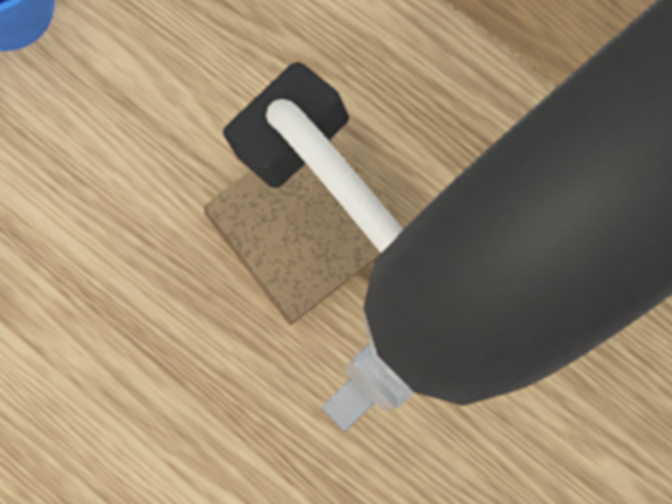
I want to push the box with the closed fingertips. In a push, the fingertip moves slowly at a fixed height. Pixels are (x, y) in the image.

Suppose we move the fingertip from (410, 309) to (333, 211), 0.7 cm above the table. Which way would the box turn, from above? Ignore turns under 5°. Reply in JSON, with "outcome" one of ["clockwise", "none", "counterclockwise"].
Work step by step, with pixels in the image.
In the image, it goes mostly up.
The center of mass is at (305, 221).
The push's line passes right of the center of mass.
Pushing up, right of the center of mass, turns it counterclockwise.
Answer: {"outcome": "counterclockwise"}
